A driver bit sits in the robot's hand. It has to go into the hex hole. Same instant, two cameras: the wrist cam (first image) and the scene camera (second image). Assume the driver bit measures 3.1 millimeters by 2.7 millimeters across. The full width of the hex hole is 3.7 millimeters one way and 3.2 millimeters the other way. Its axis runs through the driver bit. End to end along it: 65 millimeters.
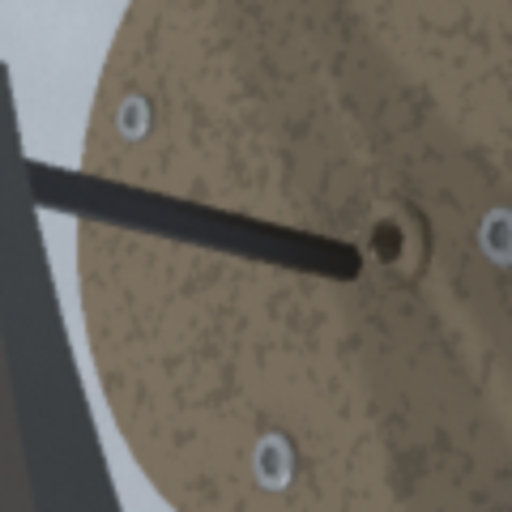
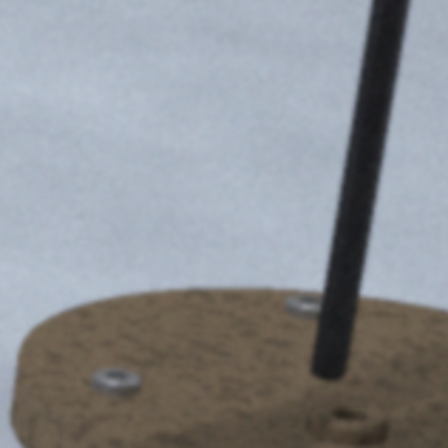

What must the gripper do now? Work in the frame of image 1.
Turn the driver bit 3° clockwise, as seen from its tail end. Move the driver bit 2 mm toward the top of the picture. Then guide it straight in.
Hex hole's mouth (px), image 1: (385, 240)
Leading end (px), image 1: (351, 263)
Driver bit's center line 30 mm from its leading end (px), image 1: (77, 194)
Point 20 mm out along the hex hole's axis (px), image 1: (214, 194)
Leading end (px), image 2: (327, 376)
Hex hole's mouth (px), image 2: (349, 414)
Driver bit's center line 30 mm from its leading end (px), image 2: (384, 39)
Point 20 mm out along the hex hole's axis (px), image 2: (387, 194)
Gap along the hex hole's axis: 3 mm
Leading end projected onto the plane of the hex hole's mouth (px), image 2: (321, 411)
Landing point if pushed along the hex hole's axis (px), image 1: (377, 270)
